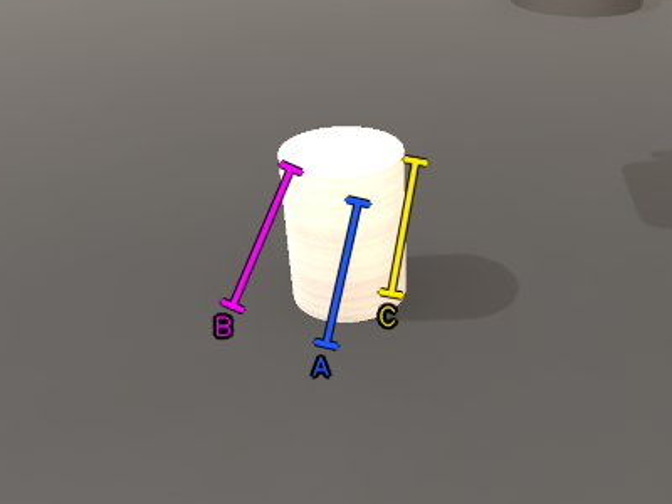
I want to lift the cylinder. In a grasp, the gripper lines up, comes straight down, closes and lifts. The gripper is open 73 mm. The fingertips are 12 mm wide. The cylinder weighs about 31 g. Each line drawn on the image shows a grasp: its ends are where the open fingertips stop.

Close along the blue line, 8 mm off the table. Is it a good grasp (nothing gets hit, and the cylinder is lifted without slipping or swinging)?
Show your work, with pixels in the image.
Open fingertips: (326, 344) and (358, 201)
Way in: clear.
The fingers overlap it by 35 mm from their tips.
Width at the pads: 31 mm
Once gripped, the pads press on it head-on.
Weight: about 31 g
Center of mass: (345, 223), 1 mm horizontally from the middle of where it's gripped
The pads can hold that.
Answer: Yes.
